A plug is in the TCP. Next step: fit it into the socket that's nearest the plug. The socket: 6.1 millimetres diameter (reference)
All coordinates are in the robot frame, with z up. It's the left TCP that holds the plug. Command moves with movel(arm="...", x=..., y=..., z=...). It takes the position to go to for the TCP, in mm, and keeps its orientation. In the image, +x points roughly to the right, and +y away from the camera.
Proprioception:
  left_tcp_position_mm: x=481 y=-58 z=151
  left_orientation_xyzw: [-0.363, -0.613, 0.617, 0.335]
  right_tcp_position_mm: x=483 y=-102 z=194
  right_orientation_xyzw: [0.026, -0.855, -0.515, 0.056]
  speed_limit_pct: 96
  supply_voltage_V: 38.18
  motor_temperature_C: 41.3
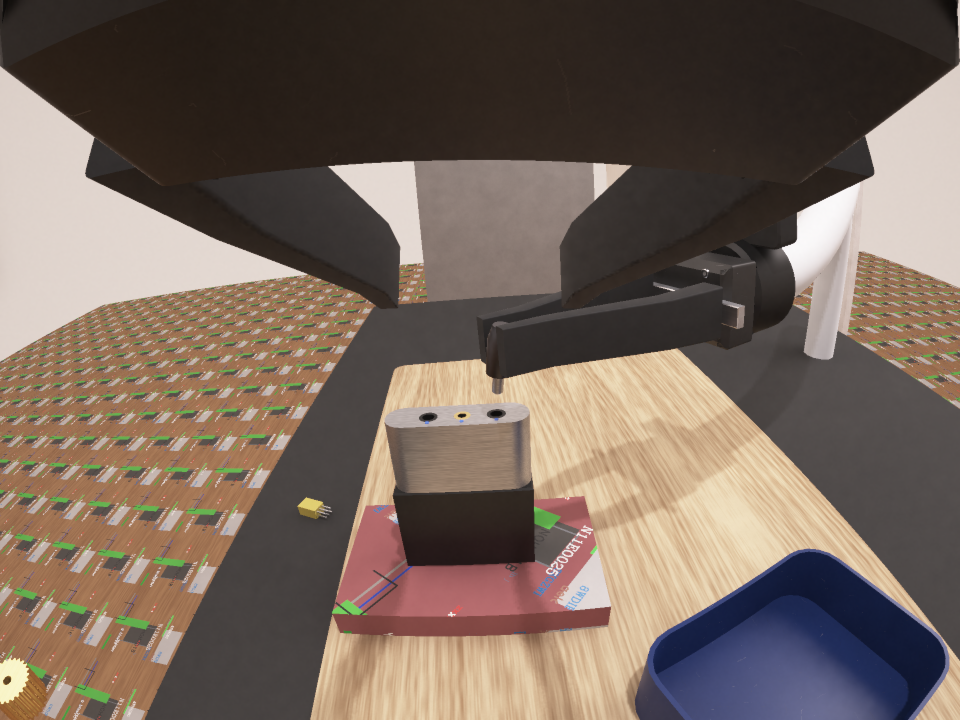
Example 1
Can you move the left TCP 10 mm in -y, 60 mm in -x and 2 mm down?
movel(arm="left", x=421, y=-68, z=149)
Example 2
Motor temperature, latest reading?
41.3 C
